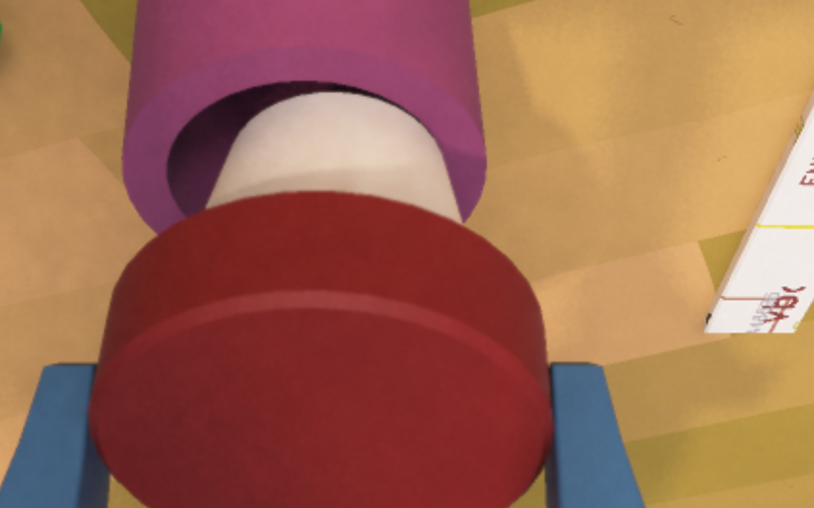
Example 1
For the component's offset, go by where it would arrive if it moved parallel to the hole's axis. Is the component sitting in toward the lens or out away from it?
in
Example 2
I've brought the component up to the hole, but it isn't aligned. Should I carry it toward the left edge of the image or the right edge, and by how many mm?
The left edge, 3.5 mm
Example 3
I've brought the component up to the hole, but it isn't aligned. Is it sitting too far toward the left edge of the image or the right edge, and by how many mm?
The right edge, 3.5 mm
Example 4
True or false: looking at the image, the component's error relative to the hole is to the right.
True
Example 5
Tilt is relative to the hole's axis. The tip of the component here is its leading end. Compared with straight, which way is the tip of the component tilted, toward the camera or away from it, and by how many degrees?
Away from the camera, 6°
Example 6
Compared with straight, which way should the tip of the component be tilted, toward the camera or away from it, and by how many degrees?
Toward the camera, 6°
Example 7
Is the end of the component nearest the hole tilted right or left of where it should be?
right
